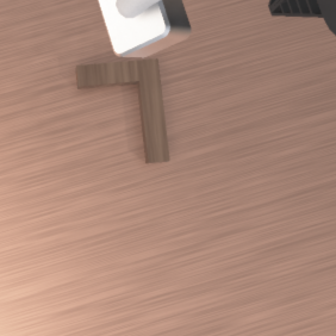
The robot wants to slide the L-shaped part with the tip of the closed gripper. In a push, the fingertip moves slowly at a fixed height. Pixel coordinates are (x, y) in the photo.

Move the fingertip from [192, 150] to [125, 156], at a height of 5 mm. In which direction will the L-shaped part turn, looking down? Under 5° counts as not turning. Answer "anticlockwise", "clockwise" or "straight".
clockwise
